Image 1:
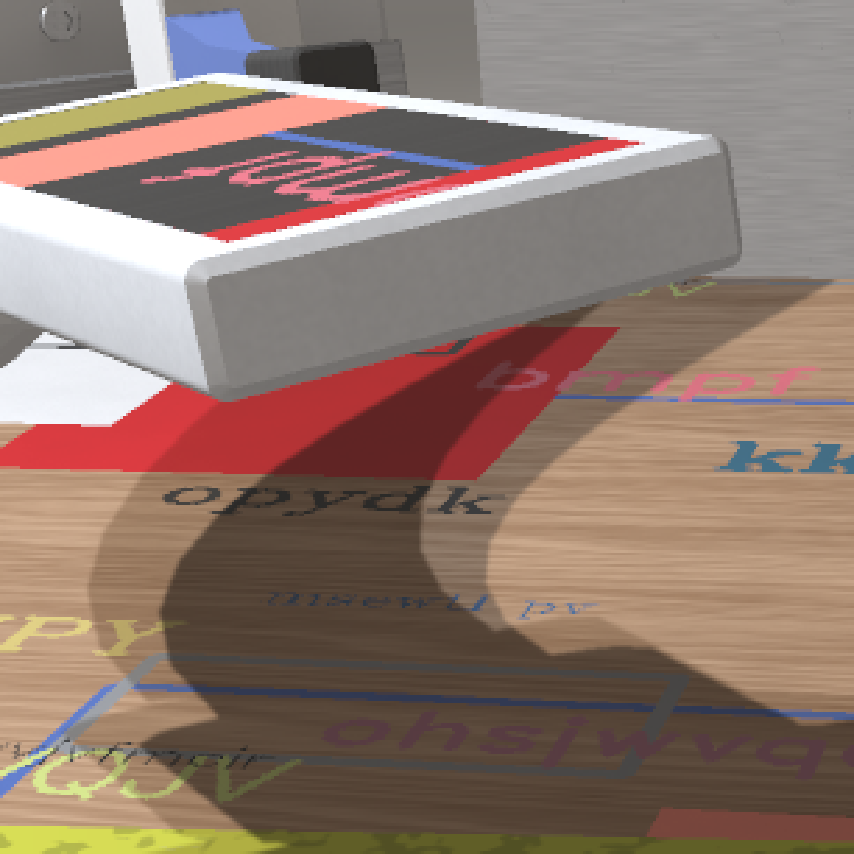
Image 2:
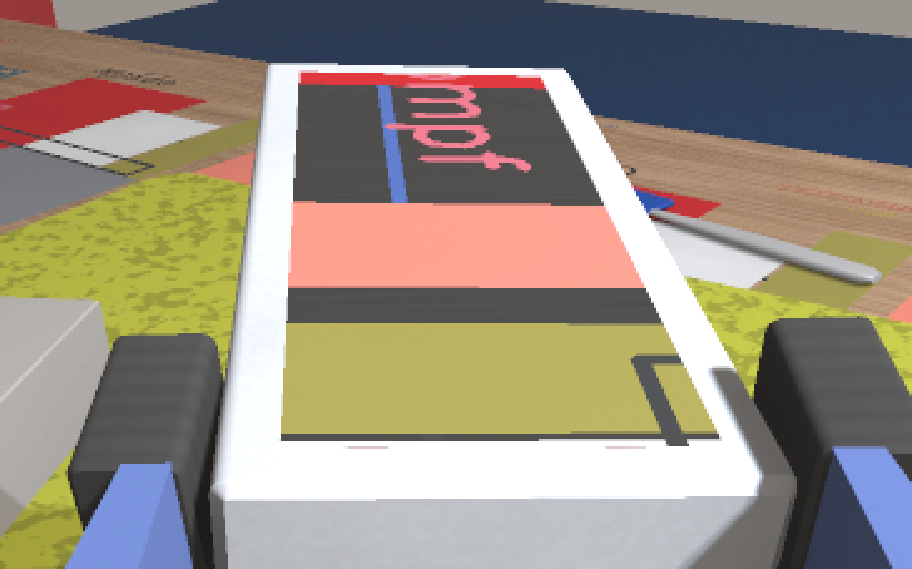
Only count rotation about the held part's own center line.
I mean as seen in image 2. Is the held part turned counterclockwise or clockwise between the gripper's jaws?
clockwise

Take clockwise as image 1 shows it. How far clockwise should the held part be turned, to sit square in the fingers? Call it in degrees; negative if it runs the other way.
+4

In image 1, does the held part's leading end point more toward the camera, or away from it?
toward

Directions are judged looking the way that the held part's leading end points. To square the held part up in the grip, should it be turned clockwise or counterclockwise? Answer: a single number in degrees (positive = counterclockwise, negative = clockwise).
+4
